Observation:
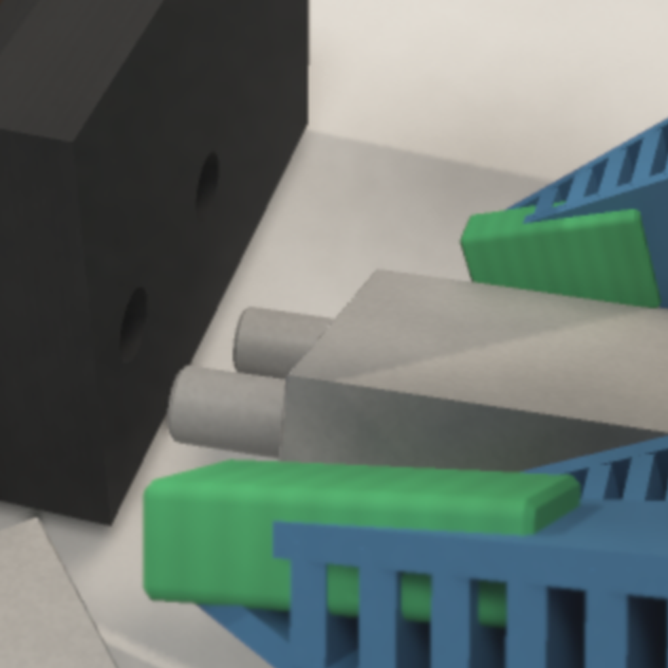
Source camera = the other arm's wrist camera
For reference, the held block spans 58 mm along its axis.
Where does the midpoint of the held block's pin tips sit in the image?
(211, 369)
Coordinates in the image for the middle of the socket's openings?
(172, 252)
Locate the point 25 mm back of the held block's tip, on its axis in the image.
(417, 401)
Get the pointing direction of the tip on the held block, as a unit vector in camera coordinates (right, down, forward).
[-0.97, -0.14, 0.19]
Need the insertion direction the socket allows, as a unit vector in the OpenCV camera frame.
[-0.96, -0.20, 0.20]
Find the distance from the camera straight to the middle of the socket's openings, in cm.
22.5 cm
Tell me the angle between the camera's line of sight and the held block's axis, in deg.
76
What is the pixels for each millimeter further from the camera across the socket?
2.3
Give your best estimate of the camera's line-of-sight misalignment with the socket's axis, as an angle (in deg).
74
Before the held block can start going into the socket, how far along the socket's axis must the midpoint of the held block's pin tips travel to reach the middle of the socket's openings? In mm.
9 mm
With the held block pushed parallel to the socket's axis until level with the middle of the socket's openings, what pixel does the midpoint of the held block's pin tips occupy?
(137, 354)
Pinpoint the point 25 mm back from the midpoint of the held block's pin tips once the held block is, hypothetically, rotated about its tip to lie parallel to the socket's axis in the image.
(415, 412)
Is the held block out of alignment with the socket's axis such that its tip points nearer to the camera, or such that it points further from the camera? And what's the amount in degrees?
0°
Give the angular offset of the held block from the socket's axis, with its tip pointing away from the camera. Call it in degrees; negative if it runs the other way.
0
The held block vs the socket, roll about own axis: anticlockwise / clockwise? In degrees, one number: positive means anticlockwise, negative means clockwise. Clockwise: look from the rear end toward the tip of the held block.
-27
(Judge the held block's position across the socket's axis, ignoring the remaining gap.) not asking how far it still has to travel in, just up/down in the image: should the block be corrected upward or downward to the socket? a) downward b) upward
b
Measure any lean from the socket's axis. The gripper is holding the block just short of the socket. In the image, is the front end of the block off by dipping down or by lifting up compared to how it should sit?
down
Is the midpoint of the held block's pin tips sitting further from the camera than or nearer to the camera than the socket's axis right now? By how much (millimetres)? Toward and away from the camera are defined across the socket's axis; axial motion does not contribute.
6 mm nearer
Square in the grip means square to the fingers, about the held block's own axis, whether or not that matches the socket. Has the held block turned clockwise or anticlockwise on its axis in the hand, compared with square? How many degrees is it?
19° clockwise
